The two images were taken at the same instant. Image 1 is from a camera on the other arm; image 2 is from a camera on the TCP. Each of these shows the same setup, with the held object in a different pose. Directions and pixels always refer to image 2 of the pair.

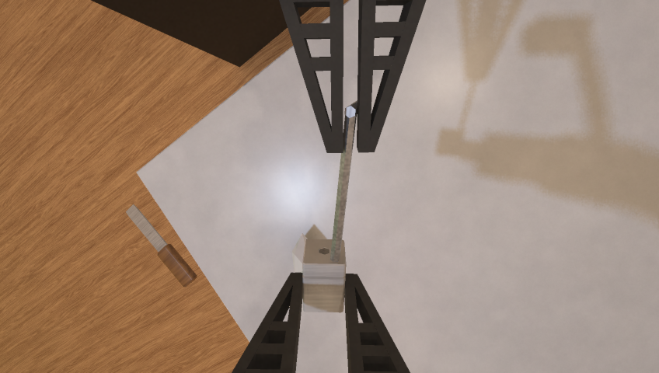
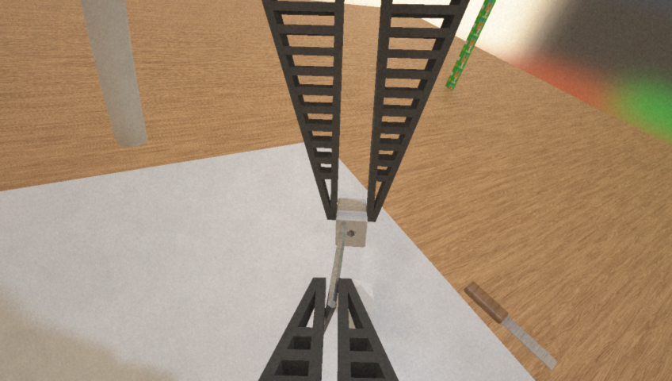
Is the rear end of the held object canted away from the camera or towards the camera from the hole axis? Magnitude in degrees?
0 degrees
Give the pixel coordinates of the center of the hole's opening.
[351, 233]
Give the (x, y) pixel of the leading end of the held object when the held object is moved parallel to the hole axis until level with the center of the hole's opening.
[343, 224]
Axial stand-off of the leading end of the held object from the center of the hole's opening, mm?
0 mm

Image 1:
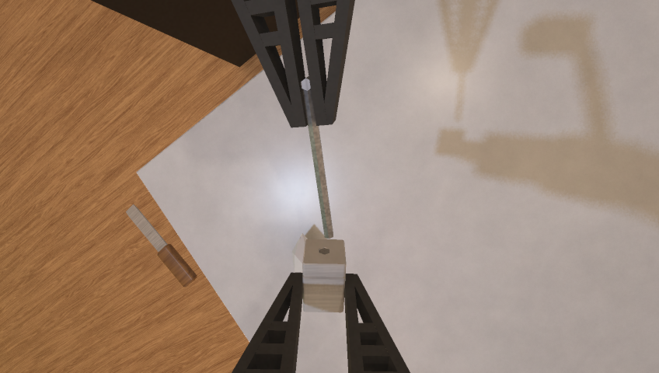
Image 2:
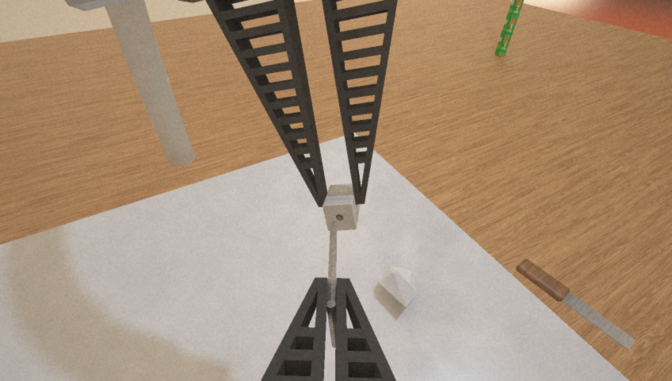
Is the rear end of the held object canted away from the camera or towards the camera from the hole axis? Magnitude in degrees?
towards, 3 degrees
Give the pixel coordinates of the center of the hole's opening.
[339, 217]
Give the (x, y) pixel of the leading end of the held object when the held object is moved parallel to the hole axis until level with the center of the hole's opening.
[336, 214]
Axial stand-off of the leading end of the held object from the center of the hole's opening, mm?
8 mm
